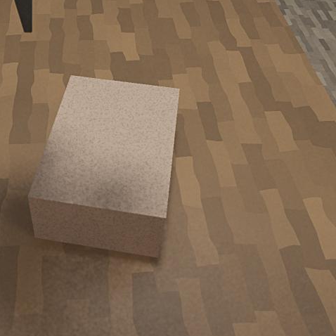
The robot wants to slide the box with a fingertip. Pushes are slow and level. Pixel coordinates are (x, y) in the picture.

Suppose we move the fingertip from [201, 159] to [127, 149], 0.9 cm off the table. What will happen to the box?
It slides, and turns counterclockwise by about 25° (seen from above).
